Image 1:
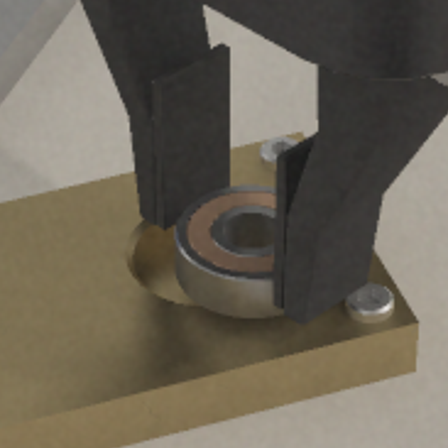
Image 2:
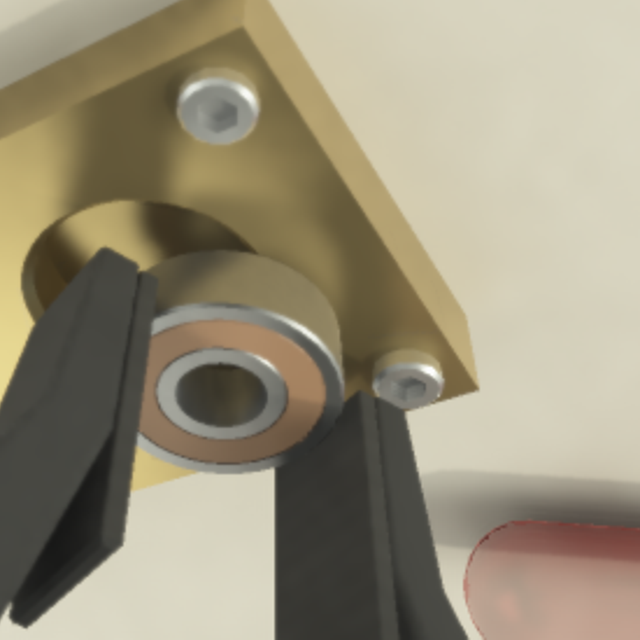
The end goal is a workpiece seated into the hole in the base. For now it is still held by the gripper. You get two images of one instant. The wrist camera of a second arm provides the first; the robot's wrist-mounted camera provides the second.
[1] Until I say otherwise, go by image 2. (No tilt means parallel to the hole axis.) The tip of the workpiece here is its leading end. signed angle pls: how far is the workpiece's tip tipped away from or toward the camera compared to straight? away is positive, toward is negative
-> +3°

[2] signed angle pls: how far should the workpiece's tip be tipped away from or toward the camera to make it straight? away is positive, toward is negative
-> -3°

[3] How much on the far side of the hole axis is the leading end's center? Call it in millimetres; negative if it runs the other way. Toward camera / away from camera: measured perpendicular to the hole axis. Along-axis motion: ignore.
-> 3.4

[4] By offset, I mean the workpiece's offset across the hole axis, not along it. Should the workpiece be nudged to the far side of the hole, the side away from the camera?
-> No

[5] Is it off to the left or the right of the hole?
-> right

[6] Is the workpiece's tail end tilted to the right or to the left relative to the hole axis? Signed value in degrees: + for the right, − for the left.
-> 1

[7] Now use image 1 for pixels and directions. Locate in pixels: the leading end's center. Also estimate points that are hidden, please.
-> [251, 268]

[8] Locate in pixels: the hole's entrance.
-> [207, 249]

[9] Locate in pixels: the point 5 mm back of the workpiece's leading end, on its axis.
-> [251, 242]

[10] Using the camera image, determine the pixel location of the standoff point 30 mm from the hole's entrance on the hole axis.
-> [201, 90]

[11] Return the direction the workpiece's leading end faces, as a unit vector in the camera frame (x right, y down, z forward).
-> [0.05, 0.73, 0.68]

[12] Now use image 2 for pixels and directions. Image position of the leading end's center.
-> [223, 339]

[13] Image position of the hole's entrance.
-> [147, 297]

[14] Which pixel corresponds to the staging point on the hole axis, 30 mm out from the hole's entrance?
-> [99, 589]

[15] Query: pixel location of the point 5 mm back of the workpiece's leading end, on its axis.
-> [221, 377]

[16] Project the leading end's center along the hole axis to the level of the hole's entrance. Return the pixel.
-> [223, 331]

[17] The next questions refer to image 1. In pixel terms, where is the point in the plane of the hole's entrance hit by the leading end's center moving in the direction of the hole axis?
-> [251, 273]

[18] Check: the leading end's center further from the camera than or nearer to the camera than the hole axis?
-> nearer
